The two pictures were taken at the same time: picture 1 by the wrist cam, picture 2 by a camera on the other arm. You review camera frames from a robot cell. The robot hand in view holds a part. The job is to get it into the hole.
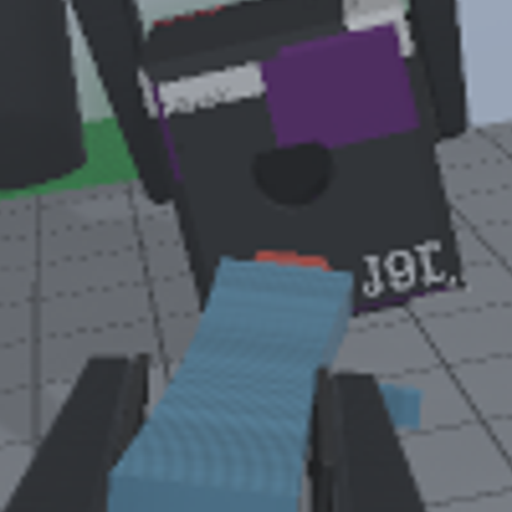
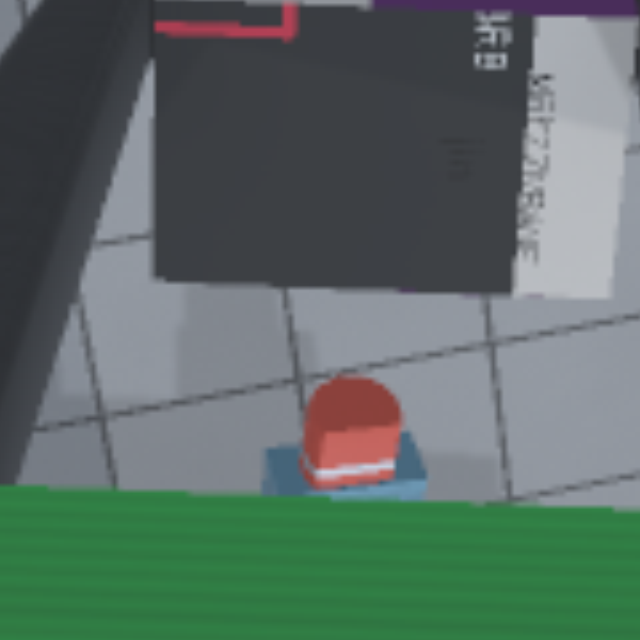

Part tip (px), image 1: (291, 275)
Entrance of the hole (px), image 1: (292, 171)
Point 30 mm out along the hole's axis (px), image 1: (293, 265)
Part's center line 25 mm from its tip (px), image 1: (259, 362)
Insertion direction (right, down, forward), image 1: [-0.01, -0.20, 0.98]
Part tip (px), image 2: (355, 409)
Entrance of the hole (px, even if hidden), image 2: (376, 158)
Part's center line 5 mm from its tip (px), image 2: (347, 457)
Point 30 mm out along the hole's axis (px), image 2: (361, 441)
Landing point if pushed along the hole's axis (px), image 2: (369, 144)
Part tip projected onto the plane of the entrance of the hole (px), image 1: (290, 185)
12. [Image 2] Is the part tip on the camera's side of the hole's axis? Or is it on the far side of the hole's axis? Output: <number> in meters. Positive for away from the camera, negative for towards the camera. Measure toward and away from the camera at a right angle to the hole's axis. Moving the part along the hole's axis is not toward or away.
0.0017
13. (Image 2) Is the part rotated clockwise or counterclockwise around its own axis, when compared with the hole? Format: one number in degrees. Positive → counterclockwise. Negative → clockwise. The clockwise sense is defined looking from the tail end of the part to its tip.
-18
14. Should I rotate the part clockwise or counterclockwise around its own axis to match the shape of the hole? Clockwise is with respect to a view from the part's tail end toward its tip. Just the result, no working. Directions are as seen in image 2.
Counterclockwise
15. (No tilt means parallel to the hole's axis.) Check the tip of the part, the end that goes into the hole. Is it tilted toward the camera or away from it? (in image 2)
Away from it
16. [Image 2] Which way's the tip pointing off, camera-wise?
Away from the camera.
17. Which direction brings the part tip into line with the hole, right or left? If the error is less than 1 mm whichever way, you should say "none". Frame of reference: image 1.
none
